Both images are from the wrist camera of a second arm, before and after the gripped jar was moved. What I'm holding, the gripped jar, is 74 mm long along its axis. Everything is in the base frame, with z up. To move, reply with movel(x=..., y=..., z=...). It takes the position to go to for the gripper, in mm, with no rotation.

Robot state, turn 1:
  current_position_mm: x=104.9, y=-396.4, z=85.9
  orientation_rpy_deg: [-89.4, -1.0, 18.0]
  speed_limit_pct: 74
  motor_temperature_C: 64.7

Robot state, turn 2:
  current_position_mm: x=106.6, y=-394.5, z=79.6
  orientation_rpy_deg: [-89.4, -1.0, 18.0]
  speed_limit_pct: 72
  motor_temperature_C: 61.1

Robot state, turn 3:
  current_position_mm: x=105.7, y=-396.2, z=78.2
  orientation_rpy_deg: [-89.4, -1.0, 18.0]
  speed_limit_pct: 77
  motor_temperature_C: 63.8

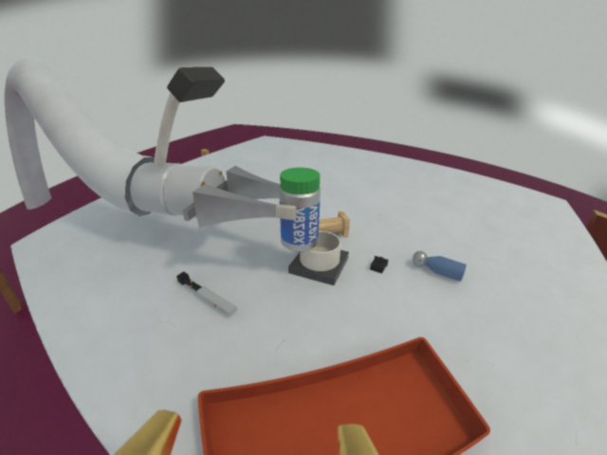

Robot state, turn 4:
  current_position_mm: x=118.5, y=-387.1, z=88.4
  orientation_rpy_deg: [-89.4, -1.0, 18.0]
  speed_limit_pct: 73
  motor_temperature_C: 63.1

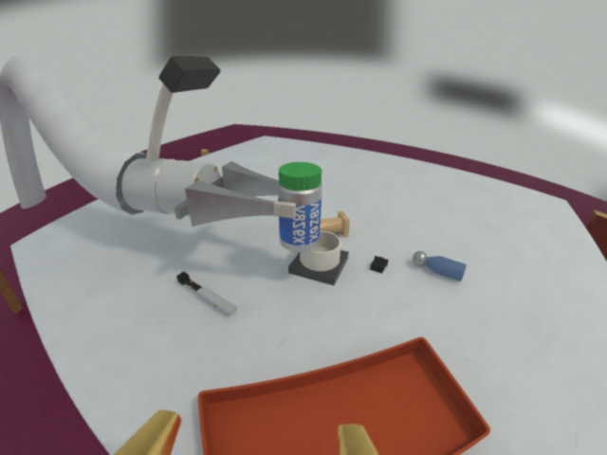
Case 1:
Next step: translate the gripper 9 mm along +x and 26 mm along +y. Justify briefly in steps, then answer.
Now at x=118.5, y=-387.1, z=88.4
Move by x=9.0, y=26.0, z=0.0
x: 118.5 + 9.0 = 127.5
y: -387.1 + 26.0 = -361.1
z: 88.4 + 0.0 = 88.4
Answer: movel(x=127.5, y=-361.1, z=88.4)

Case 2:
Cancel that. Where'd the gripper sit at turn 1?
x=104.9, y=-396.4, z=85.9

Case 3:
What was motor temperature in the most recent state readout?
63.1 C
